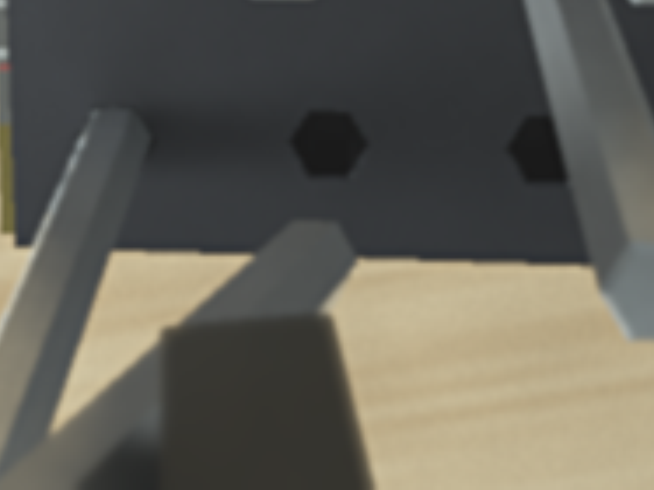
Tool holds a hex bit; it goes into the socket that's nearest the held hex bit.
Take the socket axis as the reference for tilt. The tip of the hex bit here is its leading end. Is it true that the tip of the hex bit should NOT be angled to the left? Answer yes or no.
no
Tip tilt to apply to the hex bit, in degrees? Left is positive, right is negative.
+11°
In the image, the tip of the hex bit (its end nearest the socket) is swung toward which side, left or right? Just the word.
right
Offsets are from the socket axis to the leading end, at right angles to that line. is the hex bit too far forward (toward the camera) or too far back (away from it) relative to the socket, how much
too far forward, 3.1 mm
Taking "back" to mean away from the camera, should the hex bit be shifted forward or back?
back
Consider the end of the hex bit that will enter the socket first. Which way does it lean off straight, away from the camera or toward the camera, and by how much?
Away from the camera, 16°
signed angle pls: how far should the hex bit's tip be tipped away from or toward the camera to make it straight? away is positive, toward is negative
-16°
